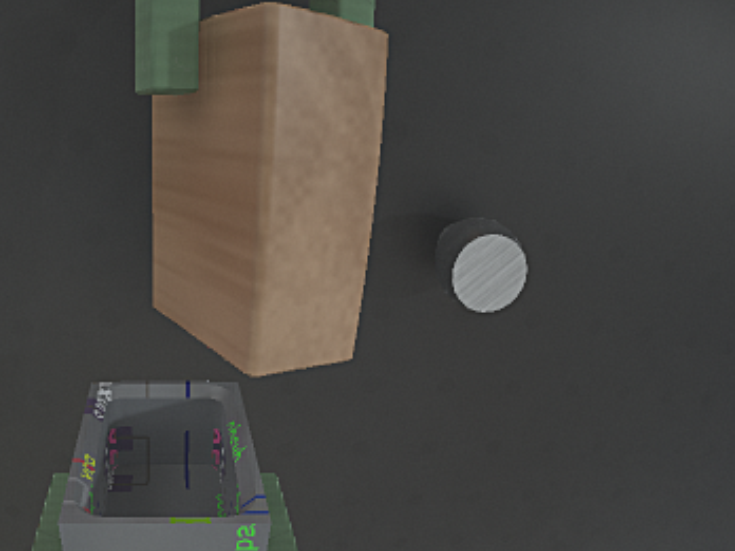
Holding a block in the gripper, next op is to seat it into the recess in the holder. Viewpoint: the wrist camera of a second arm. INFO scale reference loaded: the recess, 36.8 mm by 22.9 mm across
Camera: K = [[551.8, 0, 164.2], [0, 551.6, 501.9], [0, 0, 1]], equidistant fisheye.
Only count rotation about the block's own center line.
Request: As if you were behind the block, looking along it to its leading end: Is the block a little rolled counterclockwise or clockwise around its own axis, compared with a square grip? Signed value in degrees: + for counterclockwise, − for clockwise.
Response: +8

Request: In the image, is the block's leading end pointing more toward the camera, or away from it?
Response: away
